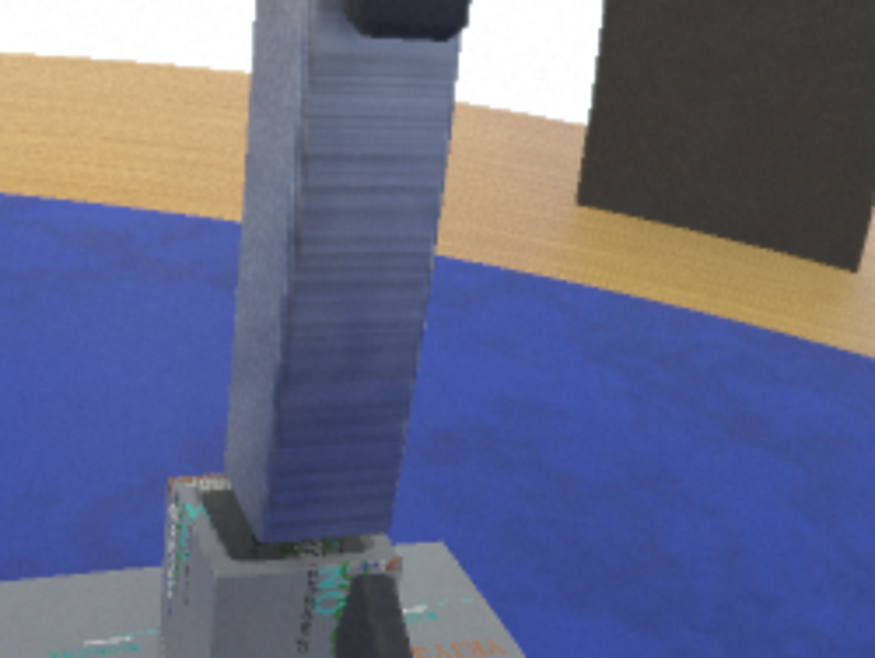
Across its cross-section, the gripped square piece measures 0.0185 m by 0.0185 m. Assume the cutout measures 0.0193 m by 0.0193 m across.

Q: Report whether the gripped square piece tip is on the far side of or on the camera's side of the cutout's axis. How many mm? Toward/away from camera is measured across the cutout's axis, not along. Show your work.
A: Bottom at x=304, y=504, cutout at x=281, y=515
Gap along the axis ≈ 3.6 mm
Pushed straight in, it lands at x=301, y=527
Its miss has a component of 9.1 px towards the camera
Scale that way ≈ 3.76 px/mm
Offset = 9.1 / 3.76 = 2.4 mm
Final answer: camera's side, 2.4 mm
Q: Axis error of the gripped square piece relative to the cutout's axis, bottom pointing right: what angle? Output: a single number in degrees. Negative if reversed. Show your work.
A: Bottom at x=304, y=504
50 mm back along its center line: x=344, y=144
If it were straight, that would be at x=339, y=138
The difference has a component of 5.7 px right
At about 8.67 px/mm, that's 5.7 / 8.67 = 0.7 mm
Its top leans asin(0.7 / 50) = 1° that way, so its bottom points left
Final answer: -1
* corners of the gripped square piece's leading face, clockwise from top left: x=228, y=476, x=340, y=467, x=383, y=534, x=264, y=544
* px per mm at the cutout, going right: 7.3
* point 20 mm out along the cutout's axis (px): x=294, y=383
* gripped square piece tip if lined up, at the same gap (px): x=284, y=492
